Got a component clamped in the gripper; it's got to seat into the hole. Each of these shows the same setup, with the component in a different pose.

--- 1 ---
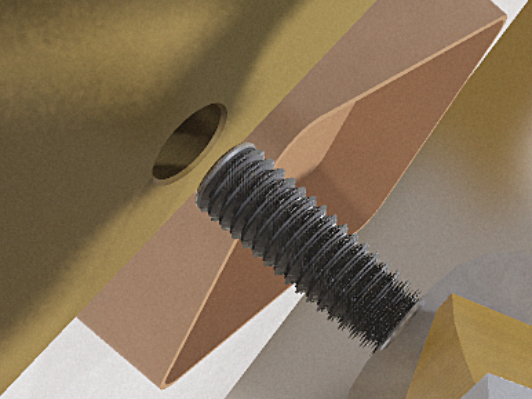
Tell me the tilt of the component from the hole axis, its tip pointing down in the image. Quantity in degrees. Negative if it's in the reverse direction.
0.0
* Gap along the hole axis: 4 mm

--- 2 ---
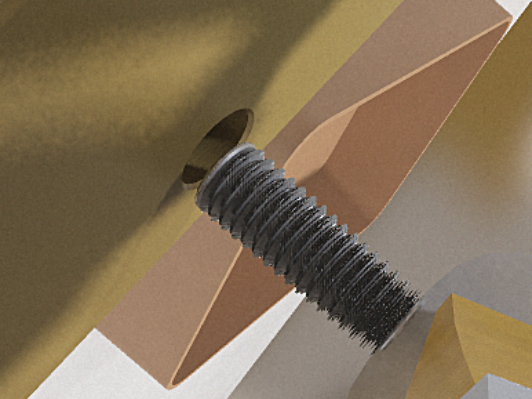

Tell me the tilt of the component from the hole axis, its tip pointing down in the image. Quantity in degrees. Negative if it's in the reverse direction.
0.0
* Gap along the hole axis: 2 mm
